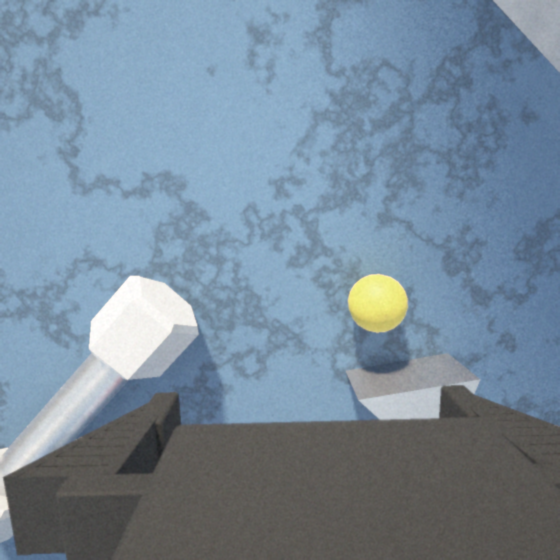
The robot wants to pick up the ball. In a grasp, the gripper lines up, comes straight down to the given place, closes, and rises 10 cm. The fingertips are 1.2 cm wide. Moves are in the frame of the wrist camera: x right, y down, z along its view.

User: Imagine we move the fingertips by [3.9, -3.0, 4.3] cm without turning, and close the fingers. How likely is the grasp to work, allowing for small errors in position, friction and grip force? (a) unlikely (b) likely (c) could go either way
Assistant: a

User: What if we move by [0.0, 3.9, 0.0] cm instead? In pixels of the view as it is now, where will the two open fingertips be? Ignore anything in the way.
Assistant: [180, 520] and [439, 513]

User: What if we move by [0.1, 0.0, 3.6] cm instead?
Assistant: [205, 382] and [406, 377]

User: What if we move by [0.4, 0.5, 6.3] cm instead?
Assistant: [221, 376] and [394, 372]

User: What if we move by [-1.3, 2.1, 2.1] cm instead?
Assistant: [163, 442] and [384, 436]
